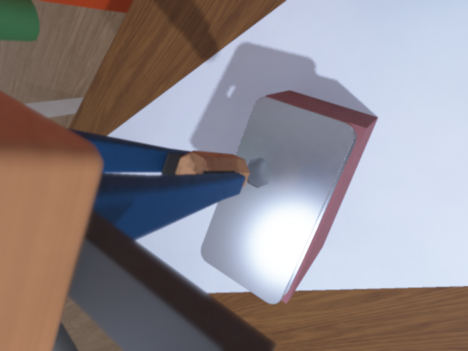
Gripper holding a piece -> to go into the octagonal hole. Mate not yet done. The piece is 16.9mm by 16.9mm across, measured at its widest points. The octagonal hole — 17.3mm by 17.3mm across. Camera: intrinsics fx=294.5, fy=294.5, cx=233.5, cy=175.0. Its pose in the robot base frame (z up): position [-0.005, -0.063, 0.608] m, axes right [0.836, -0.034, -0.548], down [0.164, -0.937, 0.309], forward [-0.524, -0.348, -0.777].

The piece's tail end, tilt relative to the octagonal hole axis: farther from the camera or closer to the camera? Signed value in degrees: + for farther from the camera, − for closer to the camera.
0
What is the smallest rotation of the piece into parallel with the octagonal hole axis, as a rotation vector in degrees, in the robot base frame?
[0, 0, 0]
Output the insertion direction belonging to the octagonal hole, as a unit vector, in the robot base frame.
[-0.08, -0.31, -0.95]
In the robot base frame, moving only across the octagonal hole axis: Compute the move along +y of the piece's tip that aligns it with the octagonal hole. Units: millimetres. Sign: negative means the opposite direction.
-0.1
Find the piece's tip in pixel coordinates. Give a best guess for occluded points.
(233, 172)
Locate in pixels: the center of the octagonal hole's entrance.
(257, 172)
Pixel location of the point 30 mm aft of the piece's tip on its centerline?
(199, 173)
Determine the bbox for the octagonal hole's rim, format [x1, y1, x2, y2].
[244, 157, 272, 187]
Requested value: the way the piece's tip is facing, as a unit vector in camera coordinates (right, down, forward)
[0.47, -0.02, 0.88]
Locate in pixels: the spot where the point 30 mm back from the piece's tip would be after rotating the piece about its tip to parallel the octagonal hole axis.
(200, 173)
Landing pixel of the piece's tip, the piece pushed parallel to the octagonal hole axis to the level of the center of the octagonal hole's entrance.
(257, 172)
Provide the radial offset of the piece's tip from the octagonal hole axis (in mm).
0.1 mm
